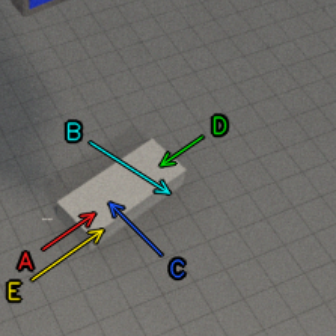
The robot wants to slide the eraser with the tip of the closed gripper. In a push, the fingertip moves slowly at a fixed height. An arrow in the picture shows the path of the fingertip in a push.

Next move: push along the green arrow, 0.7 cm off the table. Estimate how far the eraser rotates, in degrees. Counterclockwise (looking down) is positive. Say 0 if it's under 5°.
0
